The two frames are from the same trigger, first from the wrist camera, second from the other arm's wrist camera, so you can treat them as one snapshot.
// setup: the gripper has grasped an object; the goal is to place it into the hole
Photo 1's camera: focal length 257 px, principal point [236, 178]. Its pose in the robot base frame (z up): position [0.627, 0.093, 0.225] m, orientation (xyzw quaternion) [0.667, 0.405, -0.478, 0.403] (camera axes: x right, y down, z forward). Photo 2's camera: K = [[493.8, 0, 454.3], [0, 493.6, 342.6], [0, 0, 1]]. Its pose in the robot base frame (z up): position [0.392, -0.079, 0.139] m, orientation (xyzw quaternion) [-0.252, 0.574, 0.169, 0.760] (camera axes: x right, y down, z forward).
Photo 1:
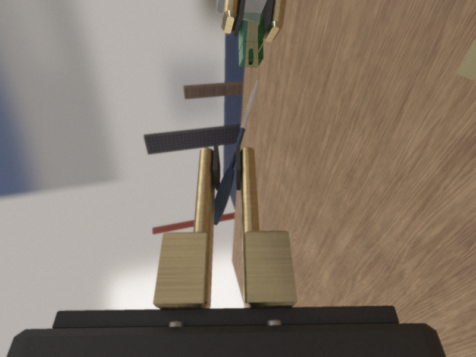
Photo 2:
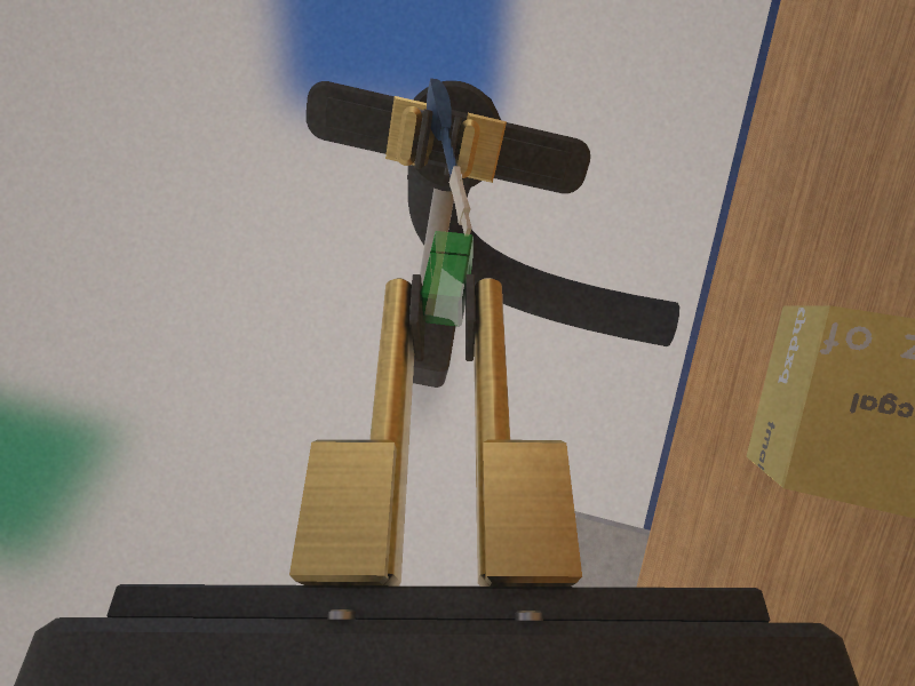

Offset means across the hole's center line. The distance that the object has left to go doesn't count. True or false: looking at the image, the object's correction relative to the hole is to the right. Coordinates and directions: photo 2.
False
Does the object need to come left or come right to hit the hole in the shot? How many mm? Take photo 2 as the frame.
Left, 3 mm
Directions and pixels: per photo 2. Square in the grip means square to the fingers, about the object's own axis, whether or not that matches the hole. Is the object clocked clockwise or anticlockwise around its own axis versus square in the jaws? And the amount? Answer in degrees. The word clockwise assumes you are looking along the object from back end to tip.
Can't tell exactly from this view: somewhere between 21.0 degrees clockwise and 10.0 degrees anticlockwise. I'd look again from closer, or from another side.
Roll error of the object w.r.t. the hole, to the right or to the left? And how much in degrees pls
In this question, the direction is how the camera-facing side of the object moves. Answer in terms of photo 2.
Hard to tell from this view: probably between 6.0 degrees left and 25.0 degrees right. A closer look or another angle would help.
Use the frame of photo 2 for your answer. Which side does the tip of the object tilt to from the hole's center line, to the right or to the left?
Right
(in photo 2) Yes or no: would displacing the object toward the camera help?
Yes
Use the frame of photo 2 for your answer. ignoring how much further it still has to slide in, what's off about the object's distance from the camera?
it's too far
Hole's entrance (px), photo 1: [250, 63]
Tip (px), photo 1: [257, 81]
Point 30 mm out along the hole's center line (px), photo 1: [251, 117]
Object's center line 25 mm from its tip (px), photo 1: [244, 125]
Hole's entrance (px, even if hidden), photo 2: [454, 247]
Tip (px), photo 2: [468, 232]
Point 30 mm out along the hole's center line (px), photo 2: [468, 181]
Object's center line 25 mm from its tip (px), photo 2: [455, 179]
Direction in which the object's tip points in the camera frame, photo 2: [0.16, 0.84, -0.52]
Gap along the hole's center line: 11 mm
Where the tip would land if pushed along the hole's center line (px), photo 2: [463, 258]
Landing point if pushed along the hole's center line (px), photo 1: [257, 60]
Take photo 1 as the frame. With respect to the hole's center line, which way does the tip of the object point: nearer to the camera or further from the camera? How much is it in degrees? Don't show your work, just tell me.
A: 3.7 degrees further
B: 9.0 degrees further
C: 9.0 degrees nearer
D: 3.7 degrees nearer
A
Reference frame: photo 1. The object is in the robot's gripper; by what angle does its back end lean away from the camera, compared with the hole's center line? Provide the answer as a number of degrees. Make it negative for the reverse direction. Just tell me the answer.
-3.7
